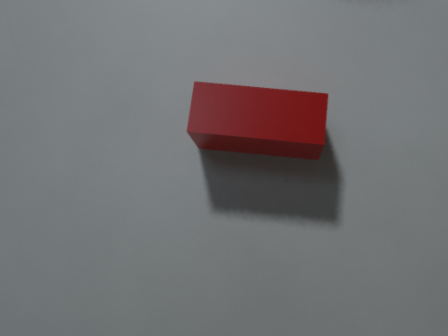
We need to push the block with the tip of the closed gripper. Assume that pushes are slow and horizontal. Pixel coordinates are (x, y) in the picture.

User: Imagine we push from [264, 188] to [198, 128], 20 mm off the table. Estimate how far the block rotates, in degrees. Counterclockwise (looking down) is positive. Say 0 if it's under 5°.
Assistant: -25
